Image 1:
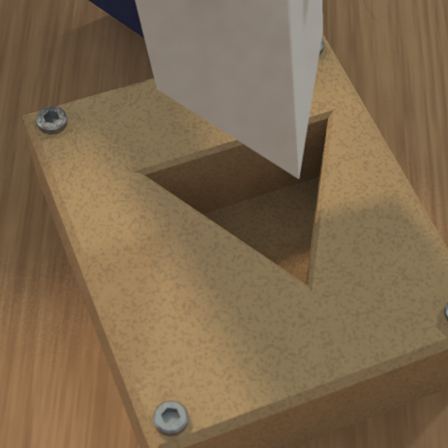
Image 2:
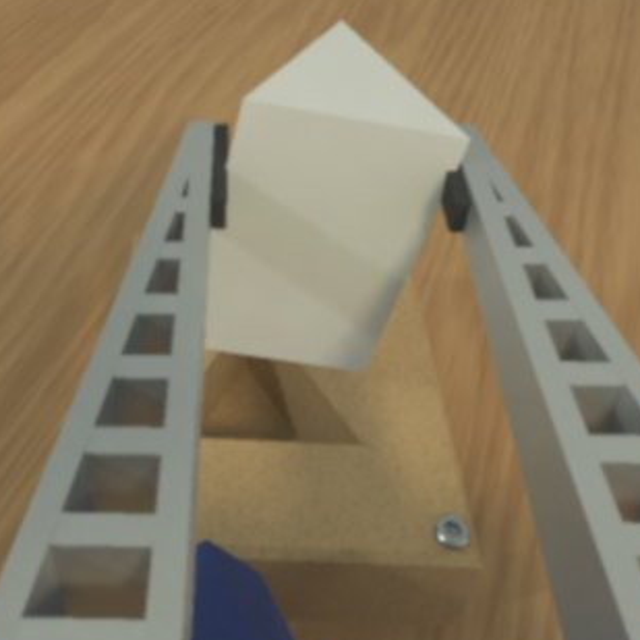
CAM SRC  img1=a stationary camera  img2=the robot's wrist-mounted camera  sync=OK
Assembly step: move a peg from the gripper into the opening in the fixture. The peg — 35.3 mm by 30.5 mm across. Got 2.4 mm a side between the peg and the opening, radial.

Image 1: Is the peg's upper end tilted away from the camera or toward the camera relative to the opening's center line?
toward
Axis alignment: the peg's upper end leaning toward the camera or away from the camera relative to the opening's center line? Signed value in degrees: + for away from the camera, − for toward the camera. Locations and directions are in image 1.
-3
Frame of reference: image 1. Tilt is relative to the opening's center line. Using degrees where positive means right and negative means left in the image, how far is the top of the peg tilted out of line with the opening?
-6°
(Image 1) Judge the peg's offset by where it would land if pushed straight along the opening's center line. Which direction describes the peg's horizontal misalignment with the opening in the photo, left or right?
Left
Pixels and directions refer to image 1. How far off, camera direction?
3.0 mm too far from the camera.
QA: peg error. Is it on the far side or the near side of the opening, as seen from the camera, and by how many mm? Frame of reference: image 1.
Far side, 3.0 mm
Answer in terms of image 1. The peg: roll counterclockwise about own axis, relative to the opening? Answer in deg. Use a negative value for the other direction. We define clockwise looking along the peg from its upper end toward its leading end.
-1
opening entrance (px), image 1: (260, 187)
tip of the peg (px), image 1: (259, 97)
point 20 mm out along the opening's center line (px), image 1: (264, 130)
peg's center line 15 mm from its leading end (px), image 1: (253, 47)
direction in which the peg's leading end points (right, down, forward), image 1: [0.06, 0.46, 0.88]
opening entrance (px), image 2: (258, 387)
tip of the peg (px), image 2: (272, 318)
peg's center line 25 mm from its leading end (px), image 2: (304, 225)
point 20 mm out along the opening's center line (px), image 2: (269, 325)
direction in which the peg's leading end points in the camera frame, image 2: [-0.20, 0.77, 0.60]
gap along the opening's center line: 26.1 mm
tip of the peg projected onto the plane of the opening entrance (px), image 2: (258, 400)
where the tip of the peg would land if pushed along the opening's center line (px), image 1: (254, 175)
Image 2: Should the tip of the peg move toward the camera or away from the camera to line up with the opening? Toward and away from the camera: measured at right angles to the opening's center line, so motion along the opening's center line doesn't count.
away
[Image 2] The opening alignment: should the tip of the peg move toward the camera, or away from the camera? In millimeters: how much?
3.3 mm away
